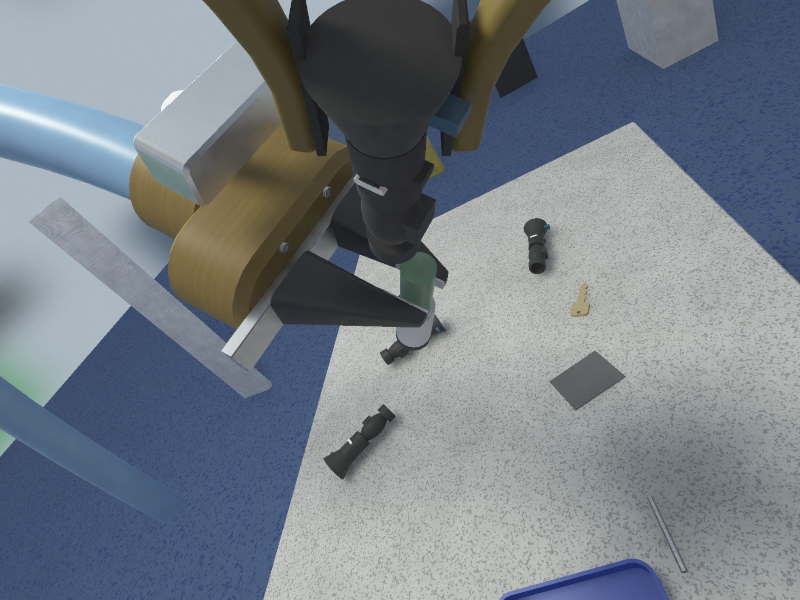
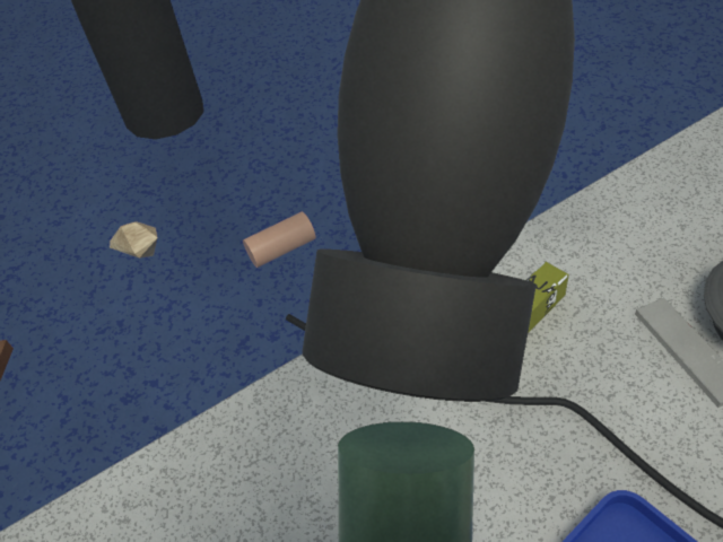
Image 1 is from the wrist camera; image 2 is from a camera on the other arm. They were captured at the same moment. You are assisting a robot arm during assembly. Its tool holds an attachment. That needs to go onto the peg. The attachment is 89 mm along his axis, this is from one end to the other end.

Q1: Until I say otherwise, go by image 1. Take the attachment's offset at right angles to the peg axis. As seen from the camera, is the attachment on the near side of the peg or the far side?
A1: far
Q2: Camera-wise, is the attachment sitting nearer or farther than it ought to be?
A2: farther
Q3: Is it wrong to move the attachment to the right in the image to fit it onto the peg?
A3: No
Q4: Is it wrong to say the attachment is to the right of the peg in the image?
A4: Yes
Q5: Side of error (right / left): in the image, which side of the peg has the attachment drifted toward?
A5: Left
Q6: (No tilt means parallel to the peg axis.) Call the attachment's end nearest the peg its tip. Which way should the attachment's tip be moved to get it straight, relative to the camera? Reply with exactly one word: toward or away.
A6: toward
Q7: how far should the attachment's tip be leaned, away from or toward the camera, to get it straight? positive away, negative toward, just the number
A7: -9°
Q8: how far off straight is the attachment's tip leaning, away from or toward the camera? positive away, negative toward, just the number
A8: +9°
